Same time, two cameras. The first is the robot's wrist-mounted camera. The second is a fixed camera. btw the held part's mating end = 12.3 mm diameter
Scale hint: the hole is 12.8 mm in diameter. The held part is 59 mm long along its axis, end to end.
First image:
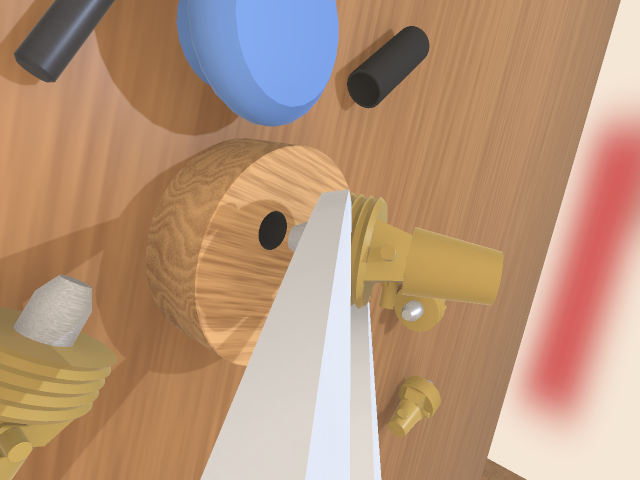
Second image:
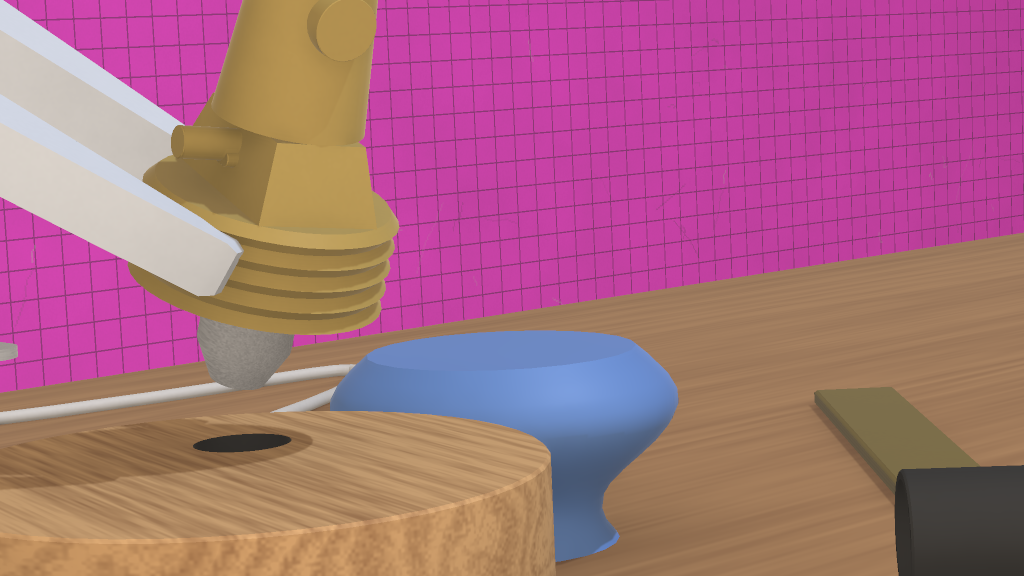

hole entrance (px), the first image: (273, 230)
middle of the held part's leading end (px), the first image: (292, 237)
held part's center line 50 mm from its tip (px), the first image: (462, 271)
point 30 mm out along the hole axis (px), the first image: (350, 255)
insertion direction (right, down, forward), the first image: [-0.78, -0.24, 0.58]
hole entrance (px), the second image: (242, 442)
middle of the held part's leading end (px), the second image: (237, 378)
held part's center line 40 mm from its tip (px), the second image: (294, 86)
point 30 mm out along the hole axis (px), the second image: (228, 214)
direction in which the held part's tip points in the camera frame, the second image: [-0.22, 0.92, 0.32]
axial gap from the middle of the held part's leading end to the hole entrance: 8.5 mm
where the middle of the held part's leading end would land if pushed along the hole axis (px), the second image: (240, 442)
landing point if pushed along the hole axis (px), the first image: (272, 231)
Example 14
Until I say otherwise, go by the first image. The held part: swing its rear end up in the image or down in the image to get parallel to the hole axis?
down
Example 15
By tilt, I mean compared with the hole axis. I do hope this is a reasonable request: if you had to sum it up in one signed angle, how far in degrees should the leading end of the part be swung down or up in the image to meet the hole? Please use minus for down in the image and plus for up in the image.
+6°
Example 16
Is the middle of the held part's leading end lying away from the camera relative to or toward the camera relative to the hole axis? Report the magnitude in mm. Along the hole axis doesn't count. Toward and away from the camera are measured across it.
toward, 0.1 mm
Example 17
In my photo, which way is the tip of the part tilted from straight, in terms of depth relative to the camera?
Toward the camera
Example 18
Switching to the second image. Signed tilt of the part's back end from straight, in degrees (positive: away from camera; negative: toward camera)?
-14°
